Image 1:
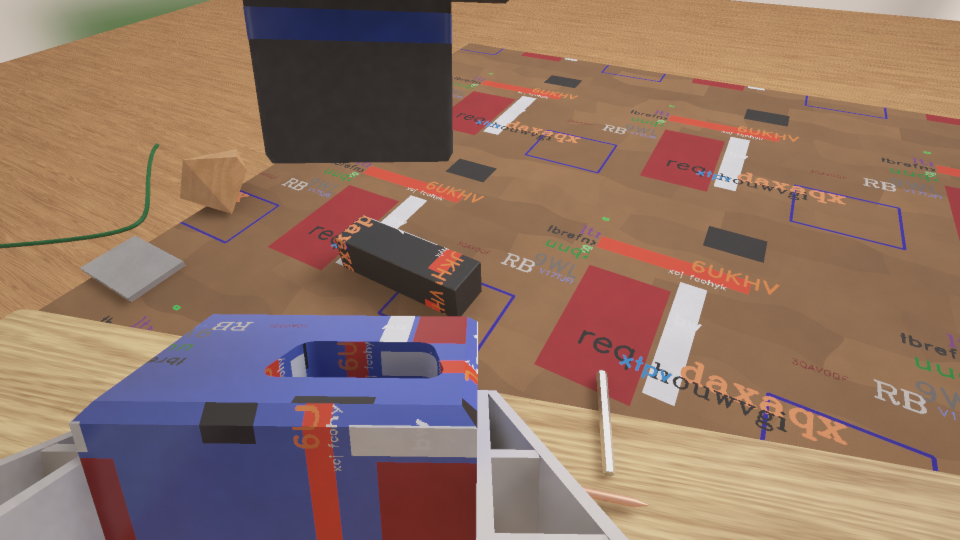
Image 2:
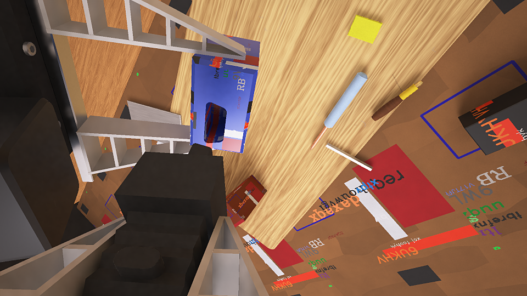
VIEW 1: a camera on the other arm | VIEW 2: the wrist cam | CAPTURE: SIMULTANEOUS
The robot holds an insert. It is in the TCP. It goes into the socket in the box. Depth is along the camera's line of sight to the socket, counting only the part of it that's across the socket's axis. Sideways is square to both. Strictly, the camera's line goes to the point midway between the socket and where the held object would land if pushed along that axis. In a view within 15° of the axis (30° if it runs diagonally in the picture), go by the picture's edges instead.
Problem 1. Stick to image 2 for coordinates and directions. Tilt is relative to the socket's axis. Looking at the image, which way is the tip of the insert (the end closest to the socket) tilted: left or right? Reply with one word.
right

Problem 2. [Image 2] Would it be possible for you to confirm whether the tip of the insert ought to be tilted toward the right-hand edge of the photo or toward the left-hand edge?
It ought to be tilted toward the left-hand edge.

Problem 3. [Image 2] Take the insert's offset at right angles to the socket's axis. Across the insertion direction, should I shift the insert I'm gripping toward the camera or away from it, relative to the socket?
I should shift it toward the camera.

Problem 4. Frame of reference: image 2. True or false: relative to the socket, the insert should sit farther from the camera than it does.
False

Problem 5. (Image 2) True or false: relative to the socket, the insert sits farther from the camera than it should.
True

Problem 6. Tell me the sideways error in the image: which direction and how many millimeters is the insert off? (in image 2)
Right, 0.9 mm

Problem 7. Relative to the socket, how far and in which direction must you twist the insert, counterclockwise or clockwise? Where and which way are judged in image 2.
Twist it 9° clockwise.
